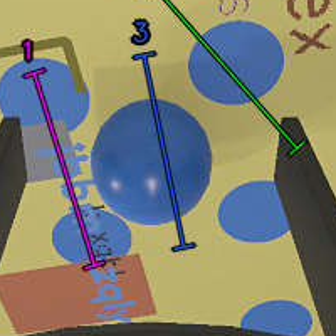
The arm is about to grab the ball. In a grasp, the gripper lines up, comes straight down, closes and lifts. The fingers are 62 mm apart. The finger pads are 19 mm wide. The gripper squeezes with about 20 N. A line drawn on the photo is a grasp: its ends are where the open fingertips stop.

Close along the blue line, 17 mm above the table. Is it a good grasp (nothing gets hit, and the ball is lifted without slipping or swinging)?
Yes.
